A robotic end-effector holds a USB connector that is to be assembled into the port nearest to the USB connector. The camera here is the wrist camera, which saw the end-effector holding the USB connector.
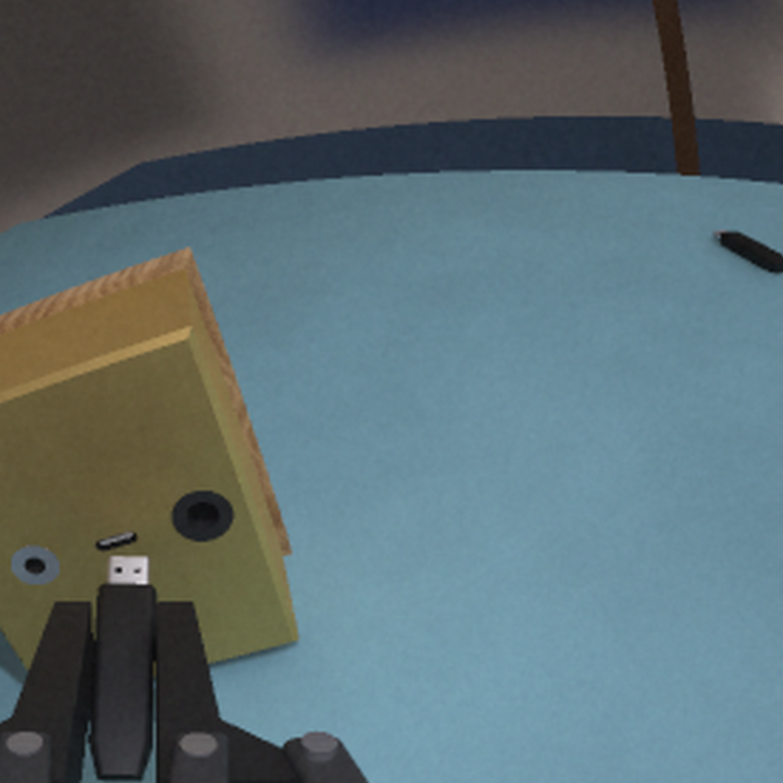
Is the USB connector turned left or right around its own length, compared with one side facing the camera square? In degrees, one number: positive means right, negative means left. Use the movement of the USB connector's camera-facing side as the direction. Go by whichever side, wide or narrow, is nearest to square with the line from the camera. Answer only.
-3
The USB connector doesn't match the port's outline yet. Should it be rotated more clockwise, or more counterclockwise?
It should be rotated more counterclockwise.
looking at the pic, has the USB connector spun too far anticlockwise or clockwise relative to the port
clockwise
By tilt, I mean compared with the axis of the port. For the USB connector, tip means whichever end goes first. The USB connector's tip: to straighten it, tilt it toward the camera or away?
Away, by 20°.
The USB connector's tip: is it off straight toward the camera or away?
Toward, by 20°.
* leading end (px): [128, 559]
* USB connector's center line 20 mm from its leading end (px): [124, 653]
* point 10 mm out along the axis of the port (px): [114, 573]
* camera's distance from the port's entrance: 15.8 cm
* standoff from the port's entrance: 5.5 mm
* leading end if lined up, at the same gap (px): [115, 558]
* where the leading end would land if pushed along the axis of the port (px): [129, 542]
